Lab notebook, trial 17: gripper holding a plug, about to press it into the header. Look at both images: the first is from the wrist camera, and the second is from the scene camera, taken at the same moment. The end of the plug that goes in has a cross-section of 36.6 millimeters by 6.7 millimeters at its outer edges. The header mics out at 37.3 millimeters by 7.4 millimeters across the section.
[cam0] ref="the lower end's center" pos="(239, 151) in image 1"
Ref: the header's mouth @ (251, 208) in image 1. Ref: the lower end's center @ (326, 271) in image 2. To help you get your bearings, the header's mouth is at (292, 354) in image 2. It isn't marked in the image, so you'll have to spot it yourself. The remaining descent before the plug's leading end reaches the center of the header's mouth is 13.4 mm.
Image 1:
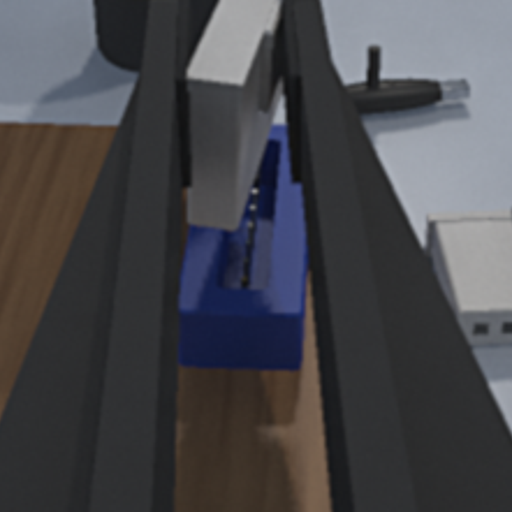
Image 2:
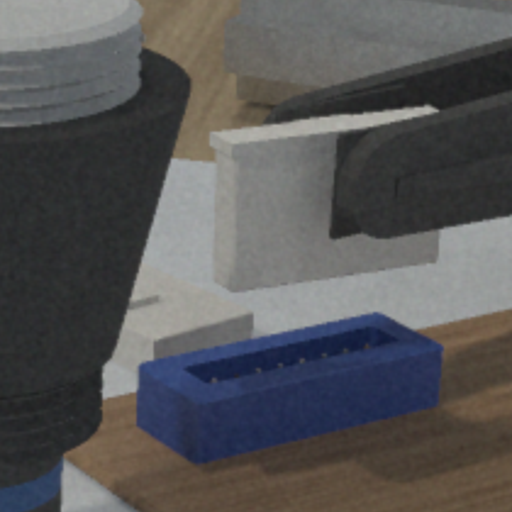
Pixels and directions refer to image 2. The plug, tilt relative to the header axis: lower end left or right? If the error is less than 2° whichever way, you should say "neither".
neither

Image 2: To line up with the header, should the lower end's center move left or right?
left

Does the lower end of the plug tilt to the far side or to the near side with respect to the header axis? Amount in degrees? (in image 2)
1.8° to the near side

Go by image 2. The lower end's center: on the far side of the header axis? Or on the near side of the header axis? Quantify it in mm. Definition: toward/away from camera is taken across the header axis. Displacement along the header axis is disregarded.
1.8 mm to the far side

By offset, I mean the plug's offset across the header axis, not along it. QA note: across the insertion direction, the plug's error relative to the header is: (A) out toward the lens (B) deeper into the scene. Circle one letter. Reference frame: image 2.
B

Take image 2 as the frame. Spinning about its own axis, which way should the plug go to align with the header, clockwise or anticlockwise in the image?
It should go anticlockwise.

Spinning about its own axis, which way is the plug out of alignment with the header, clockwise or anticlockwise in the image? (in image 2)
It's out clockwise.

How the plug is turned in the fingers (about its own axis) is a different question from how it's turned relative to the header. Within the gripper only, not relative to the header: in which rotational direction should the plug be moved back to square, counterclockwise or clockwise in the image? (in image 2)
Counterclockwise

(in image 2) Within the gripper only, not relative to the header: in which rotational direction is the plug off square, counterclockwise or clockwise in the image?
Clockwise
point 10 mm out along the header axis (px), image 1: (250, 153)
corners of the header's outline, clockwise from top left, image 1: (236, 138), (282, 139), (268, 289), (215, 287)
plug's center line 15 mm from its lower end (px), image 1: (242, 61)
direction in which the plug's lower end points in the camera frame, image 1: [-0.05, 0.85, 0.53]
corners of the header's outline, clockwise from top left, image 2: (180, 367), (372, 325), (401, 340), (207, 384)
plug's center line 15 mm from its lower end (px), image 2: (330, 177)
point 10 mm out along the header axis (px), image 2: (296, 294)
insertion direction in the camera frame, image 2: [-0.01, 0.91, 0.41]
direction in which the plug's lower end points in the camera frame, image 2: [0.01, 0.92, 0.38]
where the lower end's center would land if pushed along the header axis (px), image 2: (320, 351)
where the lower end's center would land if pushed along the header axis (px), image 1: (240, 226)
